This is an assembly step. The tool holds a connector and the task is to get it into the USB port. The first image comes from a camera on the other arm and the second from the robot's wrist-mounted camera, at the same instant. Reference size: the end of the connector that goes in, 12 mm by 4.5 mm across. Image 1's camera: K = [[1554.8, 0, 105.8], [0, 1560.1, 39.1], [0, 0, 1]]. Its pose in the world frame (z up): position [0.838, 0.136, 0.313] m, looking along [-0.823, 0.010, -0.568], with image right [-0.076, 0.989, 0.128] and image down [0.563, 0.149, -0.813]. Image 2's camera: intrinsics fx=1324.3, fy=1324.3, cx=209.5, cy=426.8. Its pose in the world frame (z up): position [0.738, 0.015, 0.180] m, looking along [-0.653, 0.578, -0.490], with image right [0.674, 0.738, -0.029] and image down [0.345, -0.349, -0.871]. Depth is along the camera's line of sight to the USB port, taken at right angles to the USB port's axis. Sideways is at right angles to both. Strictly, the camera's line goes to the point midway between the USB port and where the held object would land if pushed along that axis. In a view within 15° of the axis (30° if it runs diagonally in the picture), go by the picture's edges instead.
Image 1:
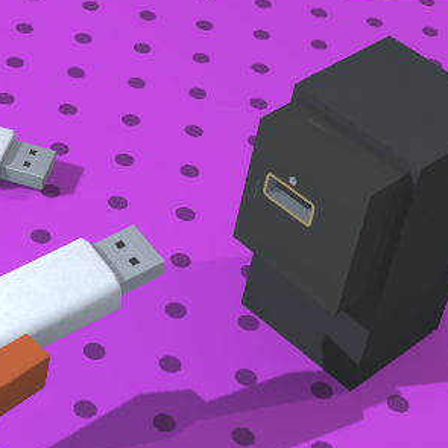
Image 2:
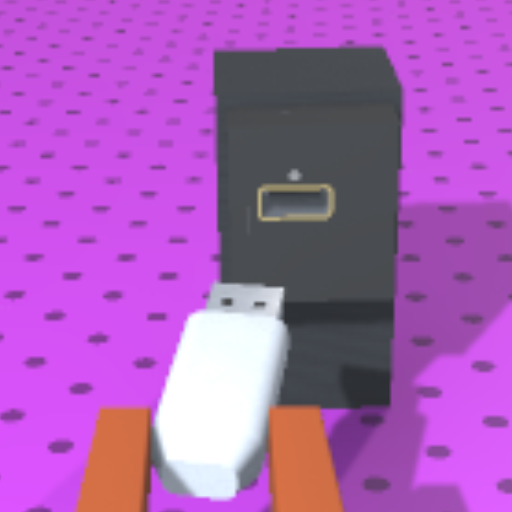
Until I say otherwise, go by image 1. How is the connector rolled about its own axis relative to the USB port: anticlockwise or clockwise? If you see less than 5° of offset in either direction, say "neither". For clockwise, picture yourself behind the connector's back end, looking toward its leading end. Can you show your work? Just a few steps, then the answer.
Across its leading end, its midline runs from (133, 230) to (165, 267)
Matched to the USB port, that would run from (133, 231) to (165, 267)
So it's rolled about 2° clockwise
Answer: neither
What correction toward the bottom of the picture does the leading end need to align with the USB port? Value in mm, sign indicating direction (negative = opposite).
5.7
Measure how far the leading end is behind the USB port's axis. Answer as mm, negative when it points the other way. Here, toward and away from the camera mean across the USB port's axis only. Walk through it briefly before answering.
Image 1: leading end at (149, 248), USB port at (288, 199)
Image 2: leading end at (248, 295), USB port at (294, 202)
Let g be the gap along the axis, d the offset away from image 1's camera, and s the offset downward in image 1
s ≈ -5.7 mm
In image 1 it looks 30.7 mm out along the axis: 0.75 g + 0.66 d + 0.01 s = 30.7
In image 2 it looks -10.0 mm across the axis (right is positive): -0.68 d + 0.73 s = -10.0
Solving: g = 33.5 mm, d = 8.6 mm
Answer: 8.6
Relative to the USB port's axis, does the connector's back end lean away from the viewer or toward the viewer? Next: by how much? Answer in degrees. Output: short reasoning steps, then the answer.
If it were straight, the connector would be seen about 54° from end-on
It's seen about 68° from end-on
Its back end leans 68 - 54 = 14° away from the viewer, so its leading end points toward the viewer
Answer: 14° away
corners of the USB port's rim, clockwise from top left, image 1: (269, 174), (312, 206), (308, 224), (265, 192)
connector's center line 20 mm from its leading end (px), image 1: (69, 288)
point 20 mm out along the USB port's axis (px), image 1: (227, 235)
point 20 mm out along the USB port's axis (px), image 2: (301, 242)
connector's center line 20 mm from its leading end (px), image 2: (229, 366)
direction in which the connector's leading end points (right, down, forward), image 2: [0.17, -0.63, 0.76]
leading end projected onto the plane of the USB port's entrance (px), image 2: (244, 224)
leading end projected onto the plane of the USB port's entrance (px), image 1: (254, 189)
